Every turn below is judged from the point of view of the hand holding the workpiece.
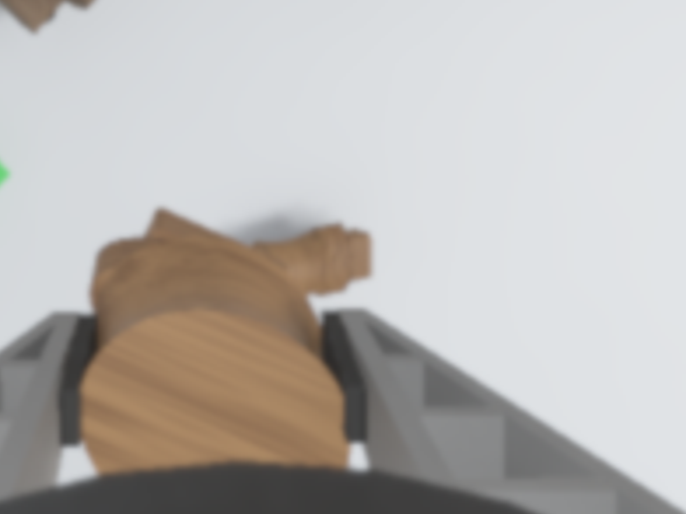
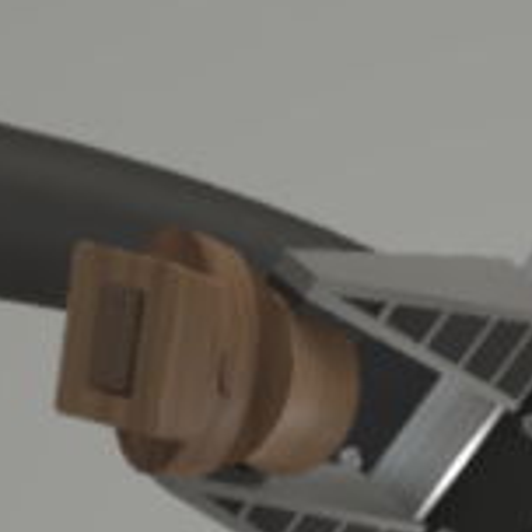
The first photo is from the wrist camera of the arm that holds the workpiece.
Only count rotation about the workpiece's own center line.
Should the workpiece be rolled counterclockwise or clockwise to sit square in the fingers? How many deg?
counterclockwise, 26 deg
